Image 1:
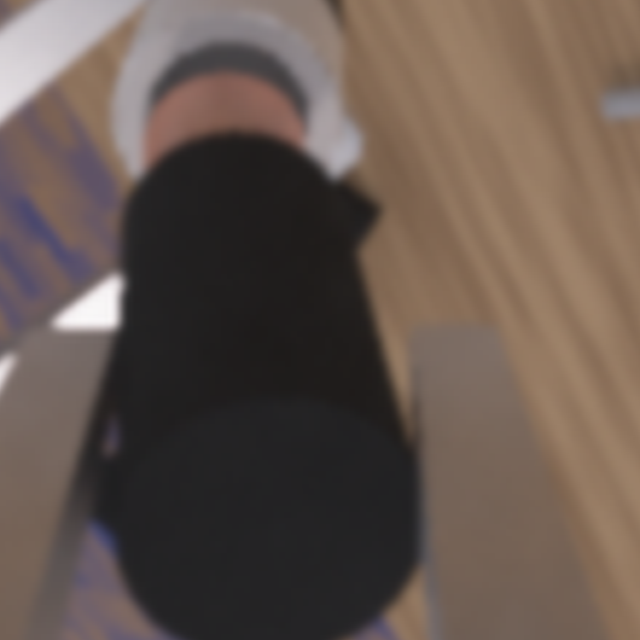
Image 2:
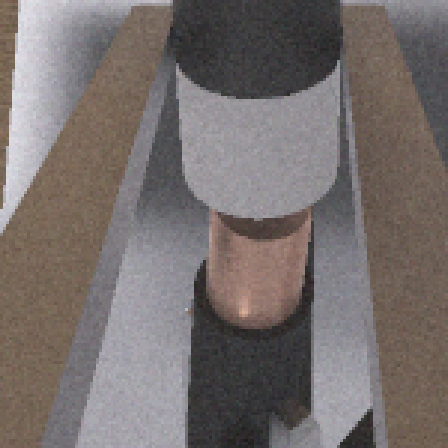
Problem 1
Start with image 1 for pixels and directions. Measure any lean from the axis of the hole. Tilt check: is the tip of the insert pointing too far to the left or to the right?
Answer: left
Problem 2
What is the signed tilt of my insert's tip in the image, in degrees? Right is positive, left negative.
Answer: -7°
